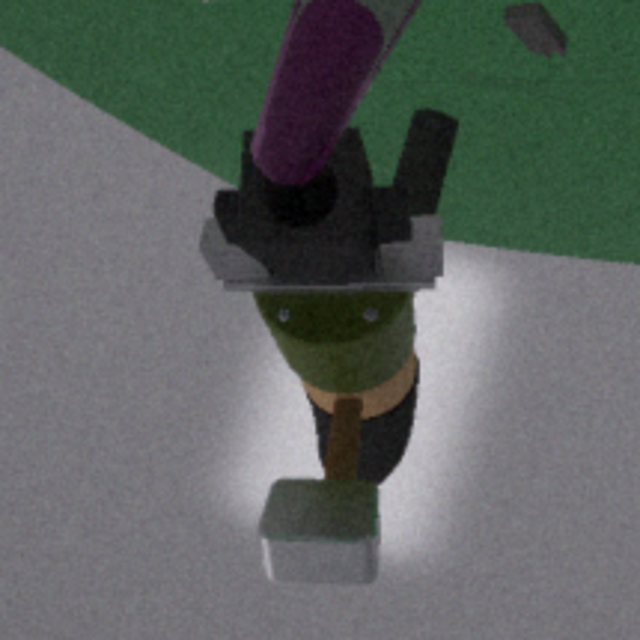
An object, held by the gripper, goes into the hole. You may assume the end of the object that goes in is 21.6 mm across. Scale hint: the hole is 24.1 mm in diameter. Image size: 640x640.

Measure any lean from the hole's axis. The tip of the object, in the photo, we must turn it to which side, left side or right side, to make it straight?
right
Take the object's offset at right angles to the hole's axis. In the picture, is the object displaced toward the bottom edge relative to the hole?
No
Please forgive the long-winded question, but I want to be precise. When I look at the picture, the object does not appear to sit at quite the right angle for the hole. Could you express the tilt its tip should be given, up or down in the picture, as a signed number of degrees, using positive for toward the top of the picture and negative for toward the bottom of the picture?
+2°
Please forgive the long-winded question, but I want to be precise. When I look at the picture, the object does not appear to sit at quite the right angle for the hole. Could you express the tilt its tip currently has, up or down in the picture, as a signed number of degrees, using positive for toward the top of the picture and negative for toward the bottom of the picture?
-2°
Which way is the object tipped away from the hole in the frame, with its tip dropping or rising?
dropping
